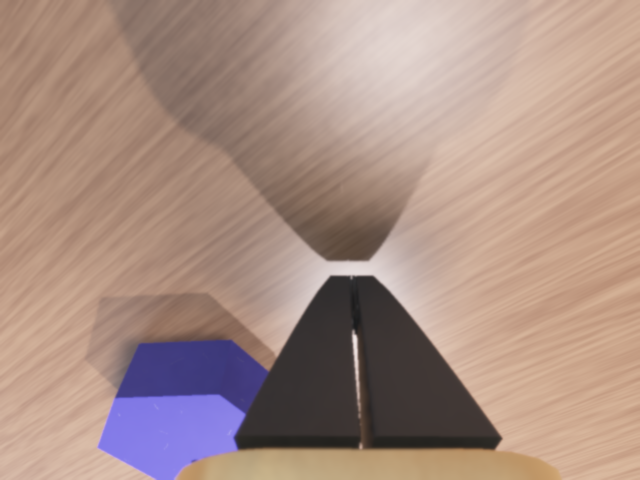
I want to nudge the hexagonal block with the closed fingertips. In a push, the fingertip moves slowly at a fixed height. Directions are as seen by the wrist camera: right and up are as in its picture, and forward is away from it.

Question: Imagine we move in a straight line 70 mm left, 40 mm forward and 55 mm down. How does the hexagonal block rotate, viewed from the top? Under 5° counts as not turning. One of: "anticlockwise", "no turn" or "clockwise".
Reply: anticlockwise
